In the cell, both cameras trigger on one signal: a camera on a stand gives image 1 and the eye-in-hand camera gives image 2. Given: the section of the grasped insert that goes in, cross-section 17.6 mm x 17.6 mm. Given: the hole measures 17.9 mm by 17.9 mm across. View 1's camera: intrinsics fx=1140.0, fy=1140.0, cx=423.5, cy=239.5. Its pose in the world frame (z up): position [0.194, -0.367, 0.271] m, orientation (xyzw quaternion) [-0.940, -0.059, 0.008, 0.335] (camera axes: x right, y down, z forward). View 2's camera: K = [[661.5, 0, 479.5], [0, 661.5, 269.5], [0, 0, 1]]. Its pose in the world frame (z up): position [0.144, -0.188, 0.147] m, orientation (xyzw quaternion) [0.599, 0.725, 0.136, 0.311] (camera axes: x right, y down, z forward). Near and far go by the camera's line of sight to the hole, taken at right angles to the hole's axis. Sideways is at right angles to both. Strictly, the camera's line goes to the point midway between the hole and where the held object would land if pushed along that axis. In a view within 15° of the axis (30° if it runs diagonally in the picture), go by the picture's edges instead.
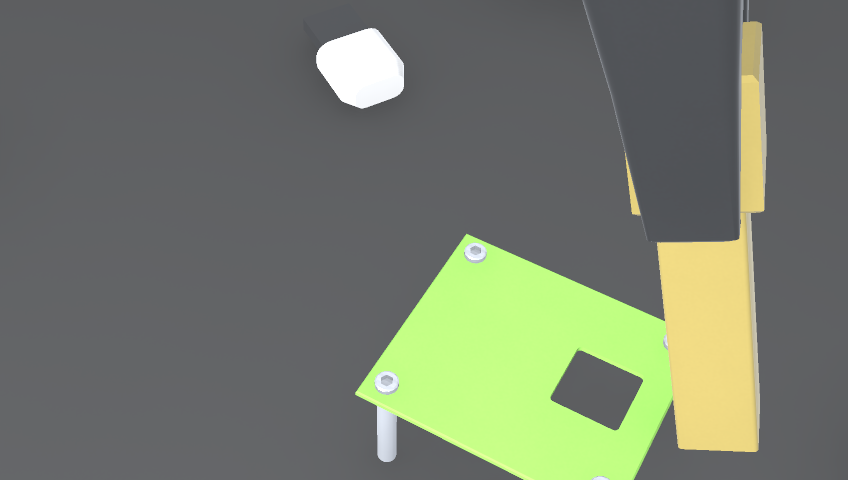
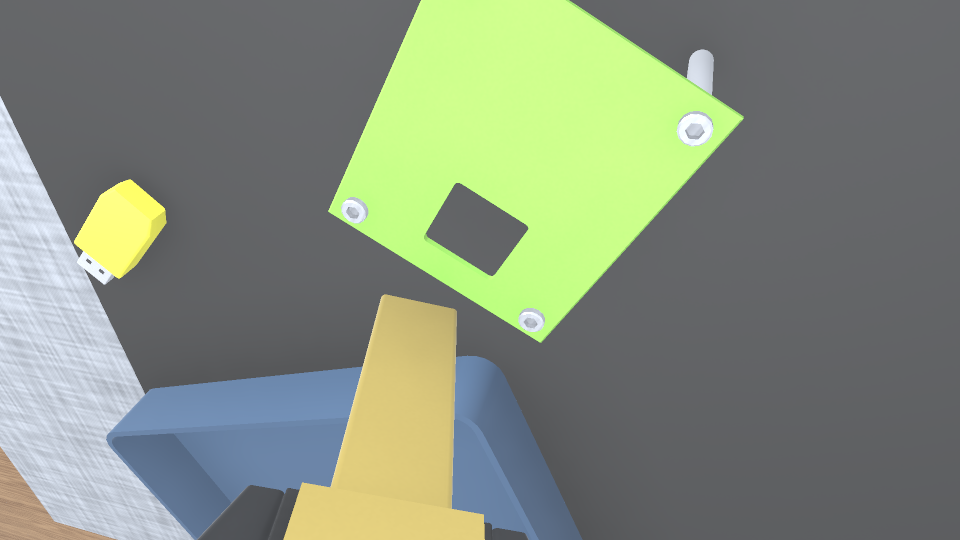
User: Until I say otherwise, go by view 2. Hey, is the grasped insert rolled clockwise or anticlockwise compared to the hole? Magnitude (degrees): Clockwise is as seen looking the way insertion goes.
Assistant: Anticlockwise, 15.7°
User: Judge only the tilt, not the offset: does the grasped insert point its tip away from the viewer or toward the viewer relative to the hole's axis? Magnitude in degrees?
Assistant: Away, 19.5°
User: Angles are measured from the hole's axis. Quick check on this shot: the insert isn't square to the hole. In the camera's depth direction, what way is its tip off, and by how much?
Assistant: Away from the camera, 19.5°
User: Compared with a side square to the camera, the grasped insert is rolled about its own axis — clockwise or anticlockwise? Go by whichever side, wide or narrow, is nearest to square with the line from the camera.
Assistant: Clockwise
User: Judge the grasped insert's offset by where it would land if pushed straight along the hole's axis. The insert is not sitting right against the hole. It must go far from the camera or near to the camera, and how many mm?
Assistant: Near to the camera, by 29 mm.
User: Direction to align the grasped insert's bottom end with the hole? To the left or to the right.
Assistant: Right
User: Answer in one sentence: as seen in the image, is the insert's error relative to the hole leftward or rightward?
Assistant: Its error is leftward.
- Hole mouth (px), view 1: [597, 387]
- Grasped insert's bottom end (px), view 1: [719, 423]
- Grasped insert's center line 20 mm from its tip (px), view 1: [714, 356]
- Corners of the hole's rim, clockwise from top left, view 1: [579, 345], [645, 376], [617, 432], [548, 399]
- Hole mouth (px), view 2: [474, 233]
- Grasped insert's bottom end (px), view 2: [412, 334]
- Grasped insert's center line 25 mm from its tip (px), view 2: [403, 396]
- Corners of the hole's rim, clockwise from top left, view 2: [456, 180], [530, 227], [490, 281], [422, 238]
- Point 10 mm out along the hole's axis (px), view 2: [459, 259]
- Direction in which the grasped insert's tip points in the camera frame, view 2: [-0.02, -0.40, 0.92]
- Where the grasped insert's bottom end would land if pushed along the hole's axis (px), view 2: [423, 315]
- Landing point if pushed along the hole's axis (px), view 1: [712, 438]
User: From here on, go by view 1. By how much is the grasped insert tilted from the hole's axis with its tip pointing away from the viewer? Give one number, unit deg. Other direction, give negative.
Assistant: -11.7
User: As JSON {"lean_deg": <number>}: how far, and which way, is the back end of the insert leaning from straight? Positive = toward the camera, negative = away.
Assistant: {"lean_deg": -11.7}
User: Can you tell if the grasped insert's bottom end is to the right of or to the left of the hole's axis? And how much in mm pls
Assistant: Right, 29 mm
